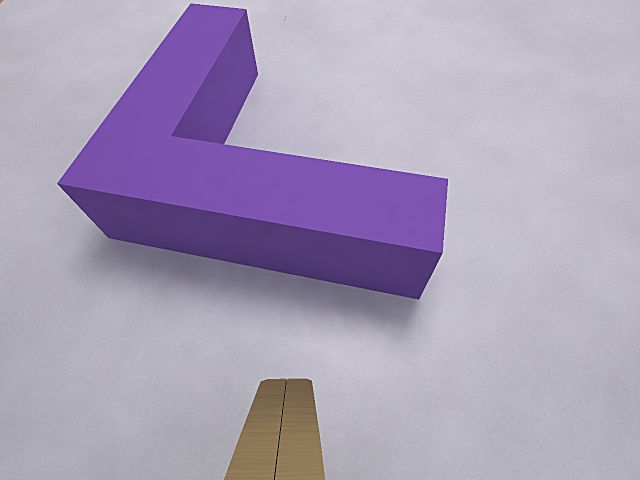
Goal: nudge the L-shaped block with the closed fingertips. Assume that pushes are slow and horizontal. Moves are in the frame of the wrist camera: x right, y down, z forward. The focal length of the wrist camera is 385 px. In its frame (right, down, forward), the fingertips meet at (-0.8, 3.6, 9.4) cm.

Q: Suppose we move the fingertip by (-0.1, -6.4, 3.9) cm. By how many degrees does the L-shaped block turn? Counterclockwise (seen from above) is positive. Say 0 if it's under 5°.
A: 20

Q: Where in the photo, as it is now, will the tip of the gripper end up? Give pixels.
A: (293, 158)

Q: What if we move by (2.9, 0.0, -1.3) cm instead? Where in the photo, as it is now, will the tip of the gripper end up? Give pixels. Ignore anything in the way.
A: (419, 414)
